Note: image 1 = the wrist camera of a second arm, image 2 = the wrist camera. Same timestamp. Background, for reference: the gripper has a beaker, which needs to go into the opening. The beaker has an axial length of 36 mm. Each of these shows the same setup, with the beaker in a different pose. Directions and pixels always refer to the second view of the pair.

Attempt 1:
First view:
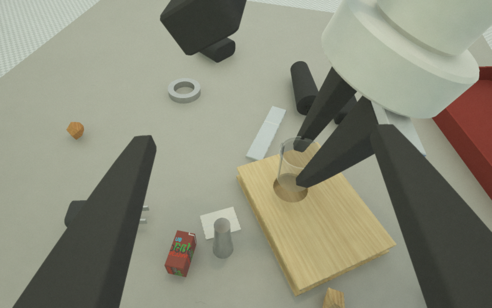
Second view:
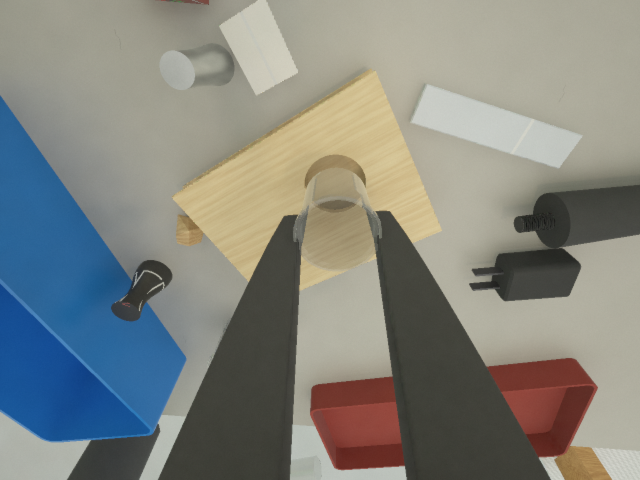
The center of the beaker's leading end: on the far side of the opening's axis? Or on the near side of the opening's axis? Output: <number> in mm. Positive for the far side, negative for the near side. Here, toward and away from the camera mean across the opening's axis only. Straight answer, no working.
0.0

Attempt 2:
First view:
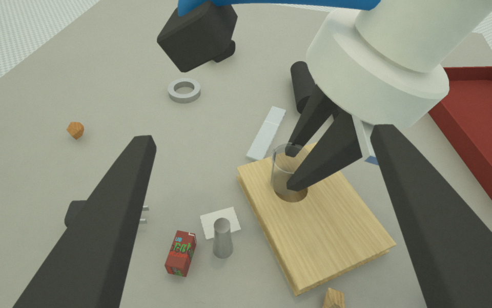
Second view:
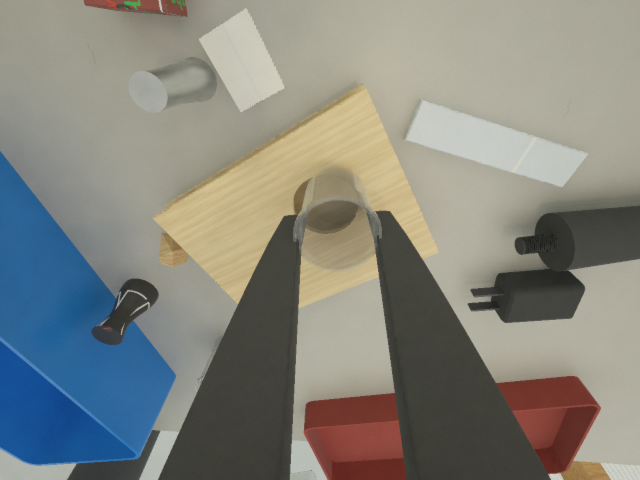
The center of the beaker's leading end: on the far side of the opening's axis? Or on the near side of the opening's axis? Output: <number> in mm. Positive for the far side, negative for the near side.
-5.3

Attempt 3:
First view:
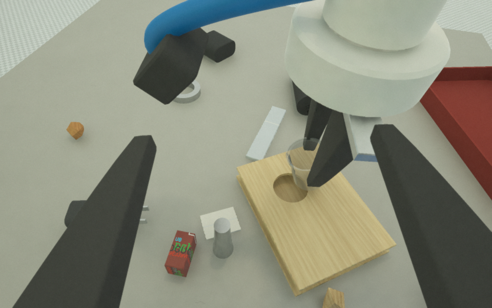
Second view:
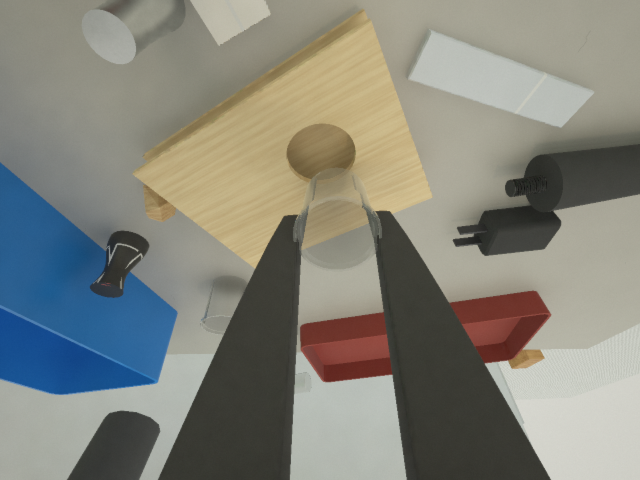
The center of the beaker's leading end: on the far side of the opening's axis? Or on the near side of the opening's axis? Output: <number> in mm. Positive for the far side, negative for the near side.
16.5

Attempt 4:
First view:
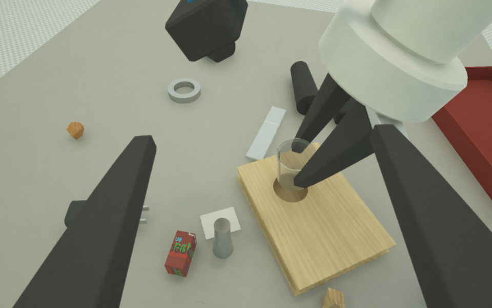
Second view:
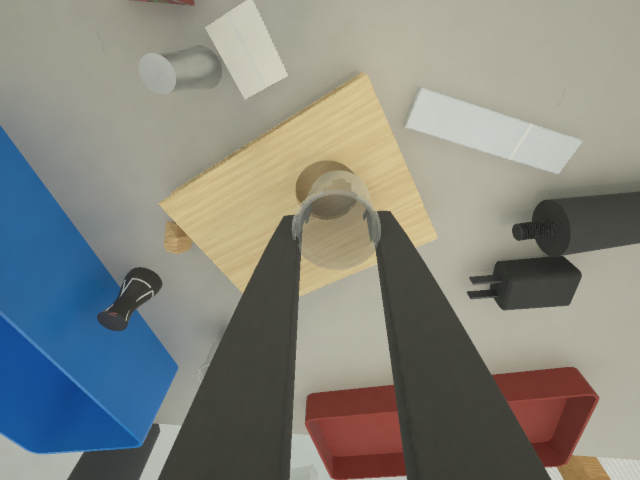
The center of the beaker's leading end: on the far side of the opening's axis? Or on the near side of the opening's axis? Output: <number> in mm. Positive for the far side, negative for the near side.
1.3
